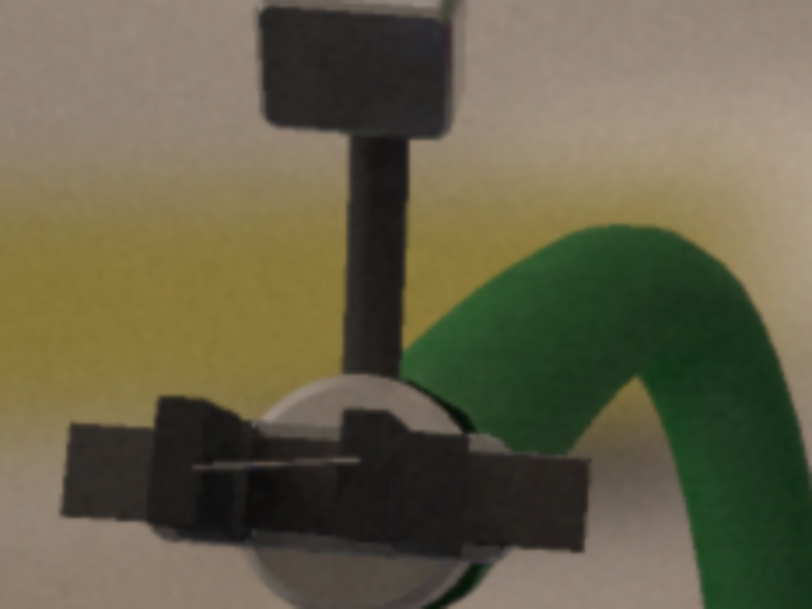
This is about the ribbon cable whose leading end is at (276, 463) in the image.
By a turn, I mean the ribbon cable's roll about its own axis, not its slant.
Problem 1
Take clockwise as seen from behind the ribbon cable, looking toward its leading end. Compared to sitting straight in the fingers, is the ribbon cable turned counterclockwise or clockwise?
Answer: clockwise

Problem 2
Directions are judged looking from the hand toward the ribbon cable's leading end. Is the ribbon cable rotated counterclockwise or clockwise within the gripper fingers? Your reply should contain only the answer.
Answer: clockwise

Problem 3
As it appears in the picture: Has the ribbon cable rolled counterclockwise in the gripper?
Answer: yes

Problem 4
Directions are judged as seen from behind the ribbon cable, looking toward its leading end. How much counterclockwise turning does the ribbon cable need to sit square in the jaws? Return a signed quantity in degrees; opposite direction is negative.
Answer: 7
